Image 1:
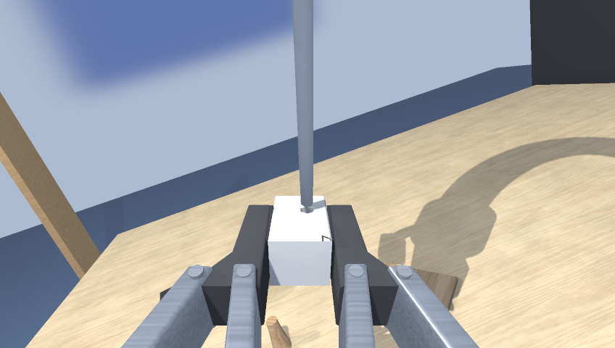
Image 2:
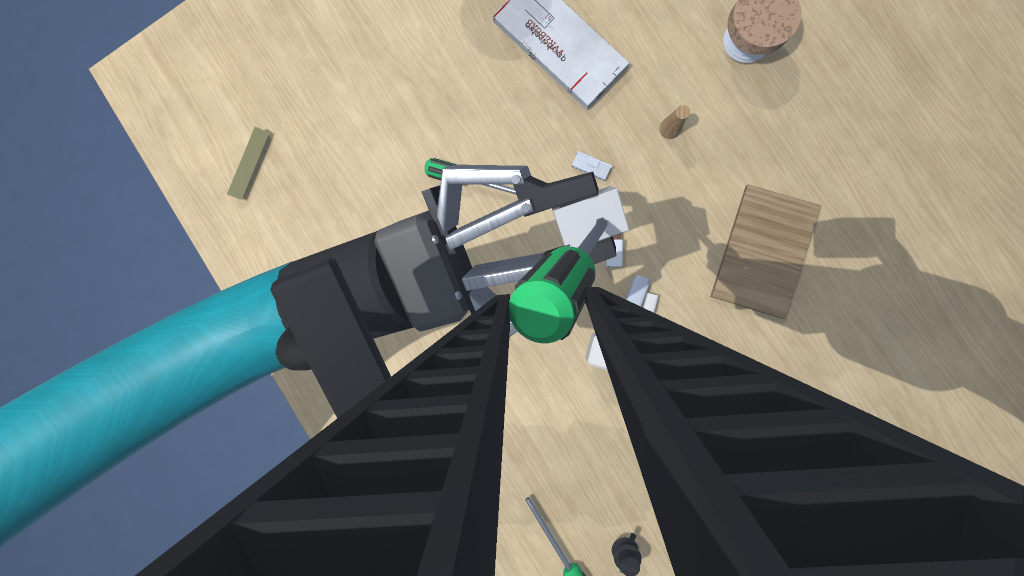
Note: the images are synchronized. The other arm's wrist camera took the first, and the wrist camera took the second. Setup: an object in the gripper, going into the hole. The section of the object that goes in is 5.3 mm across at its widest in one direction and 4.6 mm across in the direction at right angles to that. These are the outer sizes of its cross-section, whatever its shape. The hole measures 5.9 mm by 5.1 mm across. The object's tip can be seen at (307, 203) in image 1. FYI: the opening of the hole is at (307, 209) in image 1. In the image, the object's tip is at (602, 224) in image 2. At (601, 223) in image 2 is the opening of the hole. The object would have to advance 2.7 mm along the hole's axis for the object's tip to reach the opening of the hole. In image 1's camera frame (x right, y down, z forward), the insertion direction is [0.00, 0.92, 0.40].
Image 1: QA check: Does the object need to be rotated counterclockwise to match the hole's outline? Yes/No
Yes
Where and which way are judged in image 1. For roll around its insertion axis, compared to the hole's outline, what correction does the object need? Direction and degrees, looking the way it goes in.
Counterclockwise 14°
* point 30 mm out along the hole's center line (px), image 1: (308, 139)
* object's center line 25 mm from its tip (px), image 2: (594, 235)
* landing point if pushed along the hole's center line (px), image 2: (601, 223)
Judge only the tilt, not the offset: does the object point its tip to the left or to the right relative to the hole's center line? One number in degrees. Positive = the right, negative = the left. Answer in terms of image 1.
+1
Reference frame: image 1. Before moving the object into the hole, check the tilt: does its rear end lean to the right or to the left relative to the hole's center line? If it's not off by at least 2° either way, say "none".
none
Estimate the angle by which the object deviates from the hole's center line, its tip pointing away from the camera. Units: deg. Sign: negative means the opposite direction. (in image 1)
+17
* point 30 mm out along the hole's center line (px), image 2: (612, 232)
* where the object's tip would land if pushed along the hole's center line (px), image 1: (306, 209)
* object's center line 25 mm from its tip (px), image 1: (305, 154)
